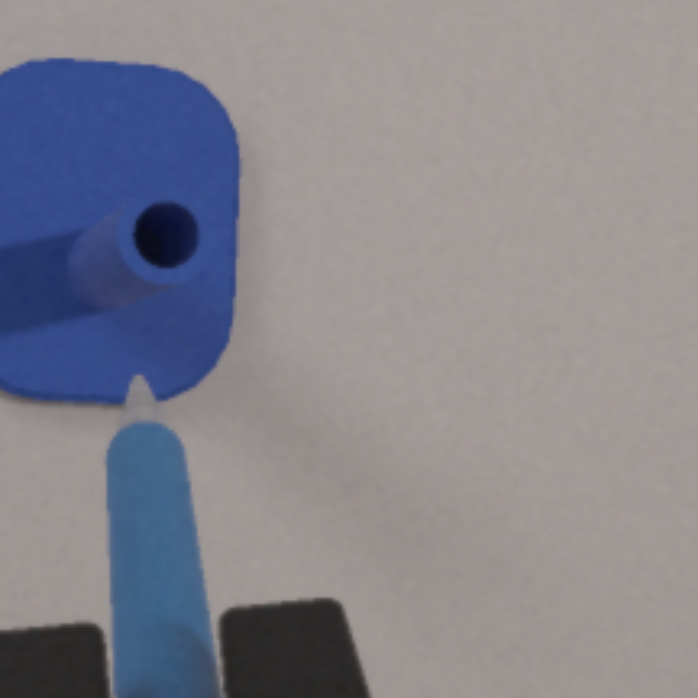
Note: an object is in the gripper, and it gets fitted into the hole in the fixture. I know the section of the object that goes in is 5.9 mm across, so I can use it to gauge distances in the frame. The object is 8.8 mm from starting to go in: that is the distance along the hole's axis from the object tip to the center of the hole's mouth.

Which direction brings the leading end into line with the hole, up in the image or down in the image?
up
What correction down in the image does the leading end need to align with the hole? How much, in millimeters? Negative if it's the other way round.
-14
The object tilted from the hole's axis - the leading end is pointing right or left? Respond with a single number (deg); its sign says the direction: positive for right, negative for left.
7
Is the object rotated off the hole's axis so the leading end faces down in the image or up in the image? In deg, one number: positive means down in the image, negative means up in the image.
-17
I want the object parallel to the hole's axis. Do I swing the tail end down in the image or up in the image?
up
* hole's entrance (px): (166, 234)
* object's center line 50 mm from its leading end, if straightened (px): (238, 361)
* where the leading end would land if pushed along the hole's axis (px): (125, 383)
